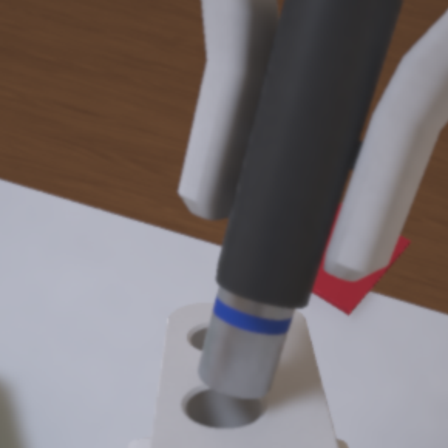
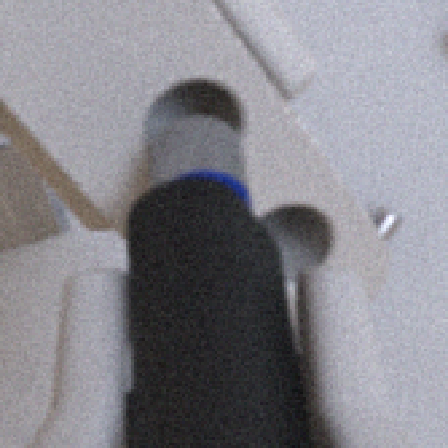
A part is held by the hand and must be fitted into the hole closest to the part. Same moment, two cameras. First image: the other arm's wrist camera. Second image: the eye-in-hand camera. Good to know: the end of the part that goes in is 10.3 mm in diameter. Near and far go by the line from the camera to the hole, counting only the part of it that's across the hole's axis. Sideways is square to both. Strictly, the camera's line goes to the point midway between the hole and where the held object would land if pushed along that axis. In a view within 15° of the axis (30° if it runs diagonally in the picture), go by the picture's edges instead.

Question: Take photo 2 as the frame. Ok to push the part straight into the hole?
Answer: Not yet. Tilt the part's rear end 12.2° right and 9.7° to the near side, pivoting on its tip. Move the part 1 mm right and 1 mm to the near side. Then slide it straight in.
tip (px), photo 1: [233, 381]
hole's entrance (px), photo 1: [224, 403]
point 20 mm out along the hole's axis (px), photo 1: [225, 267]
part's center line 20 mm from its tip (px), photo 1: [273, 239]
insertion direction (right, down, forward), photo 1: [0.00, 0.86, 0.51]
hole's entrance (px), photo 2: [195, 128]
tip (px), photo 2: [195, 151]
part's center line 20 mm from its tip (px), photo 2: [209, 284]
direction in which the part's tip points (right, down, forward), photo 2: [-0.05, -0.64, 0.77]
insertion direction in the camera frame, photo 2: [-0.18, -0.43, 0.88]
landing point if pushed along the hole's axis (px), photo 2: [189, 139]
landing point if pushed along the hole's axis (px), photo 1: [233, 401]
